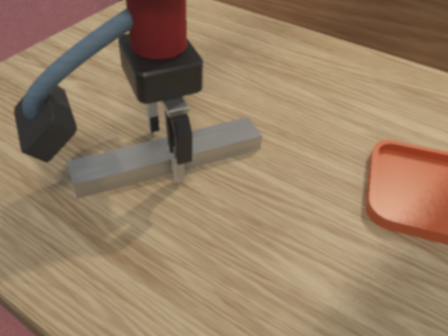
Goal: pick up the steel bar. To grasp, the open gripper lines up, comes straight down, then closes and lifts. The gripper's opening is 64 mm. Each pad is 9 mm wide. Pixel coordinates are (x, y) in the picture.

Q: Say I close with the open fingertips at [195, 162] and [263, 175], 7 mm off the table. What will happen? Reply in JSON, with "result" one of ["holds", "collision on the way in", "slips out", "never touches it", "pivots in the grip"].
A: {"result": "collision on the way in"}
